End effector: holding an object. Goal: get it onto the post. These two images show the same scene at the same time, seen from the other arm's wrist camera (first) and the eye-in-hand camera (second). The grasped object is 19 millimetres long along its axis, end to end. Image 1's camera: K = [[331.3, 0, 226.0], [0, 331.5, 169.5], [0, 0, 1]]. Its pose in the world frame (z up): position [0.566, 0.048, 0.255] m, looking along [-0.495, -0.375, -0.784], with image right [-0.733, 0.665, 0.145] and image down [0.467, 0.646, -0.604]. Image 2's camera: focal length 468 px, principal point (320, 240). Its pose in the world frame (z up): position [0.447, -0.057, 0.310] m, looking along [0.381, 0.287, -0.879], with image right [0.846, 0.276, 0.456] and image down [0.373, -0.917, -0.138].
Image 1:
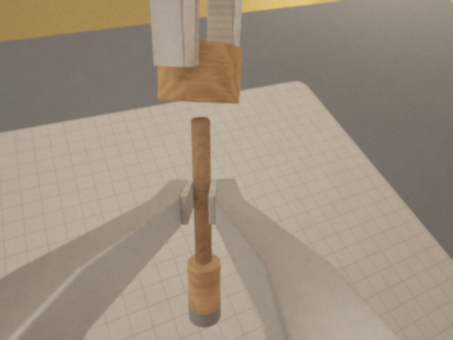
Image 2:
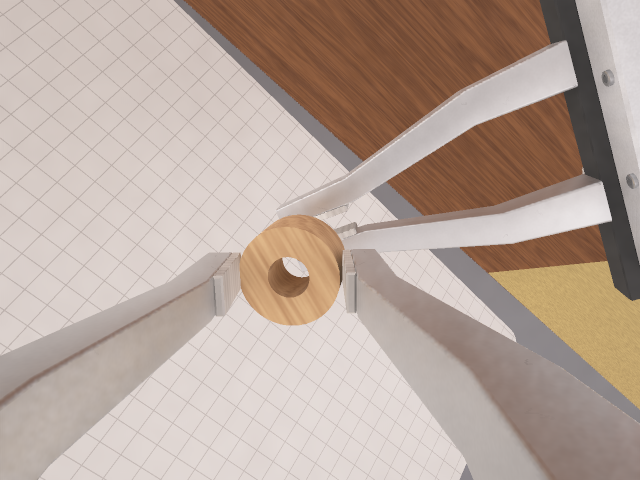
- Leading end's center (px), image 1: (198, 101)
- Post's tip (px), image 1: (200, 118)
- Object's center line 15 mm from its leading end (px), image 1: (200, 58)
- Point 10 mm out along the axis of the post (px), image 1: (199, 90)
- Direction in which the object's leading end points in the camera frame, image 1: [-0.05, 0.98, 0.18]
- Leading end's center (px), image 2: (300, 259)
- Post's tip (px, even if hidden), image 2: (303, 252)
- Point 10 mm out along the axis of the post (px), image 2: (303, 260)
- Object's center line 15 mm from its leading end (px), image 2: (291, 273)
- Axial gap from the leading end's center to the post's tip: 5.9 mm
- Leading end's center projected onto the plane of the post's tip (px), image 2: (301, 254)
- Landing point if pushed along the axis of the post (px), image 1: (199, 117)
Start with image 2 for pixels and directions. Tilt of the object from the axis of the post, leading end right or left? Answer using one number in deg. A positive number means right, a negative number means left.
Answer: 10
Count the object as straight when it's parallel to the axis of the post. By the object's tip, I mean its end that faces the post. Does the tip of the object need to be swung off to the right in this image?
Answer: No.
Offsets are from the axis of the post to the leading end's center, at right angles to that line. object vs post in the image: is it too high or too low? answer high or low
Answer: low
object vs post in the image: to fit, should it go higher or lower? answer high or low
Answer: high
